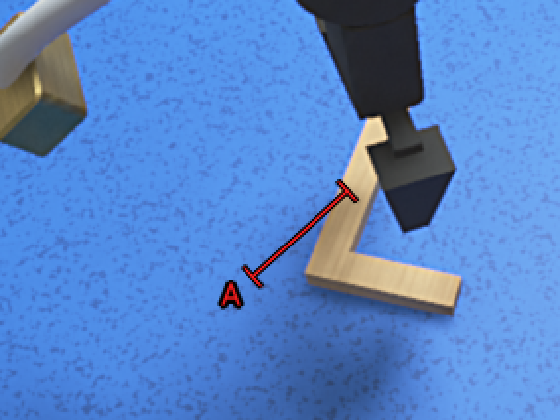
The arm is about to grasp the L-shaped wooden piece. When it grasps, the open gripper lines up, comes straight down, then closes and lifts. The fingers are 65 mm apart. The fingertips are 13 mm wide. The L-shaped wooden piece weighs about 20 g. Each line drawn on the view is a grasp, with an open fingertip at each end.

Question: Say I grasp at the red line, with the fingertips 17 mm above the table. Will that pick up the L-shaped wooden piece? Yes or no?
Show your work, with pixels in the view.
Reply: Open fingertips: (252, 276) and (347, 191)
Way in: clear.
Between the pads: nothing. They close 7 mm short of it.
Answer: No
